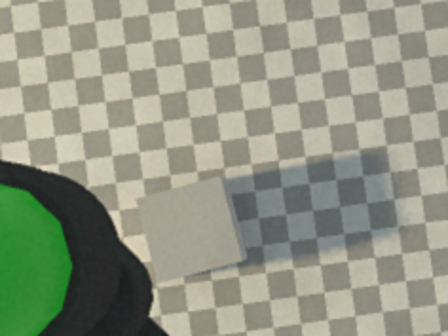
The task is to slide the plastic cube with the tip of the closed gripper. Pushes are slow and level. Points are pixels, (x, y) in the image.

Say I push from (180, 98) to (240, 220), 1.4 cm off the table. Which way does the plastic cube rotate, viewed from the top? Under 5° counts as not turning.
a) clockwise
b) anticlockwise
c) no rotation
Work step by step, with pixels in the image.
In the image, it goes mostly down.
The center of mass is at (193, 229).
The push's line passes right of the center of mass.
Pushing down, right of the center of mass, turns it clockwise.
Answer: a
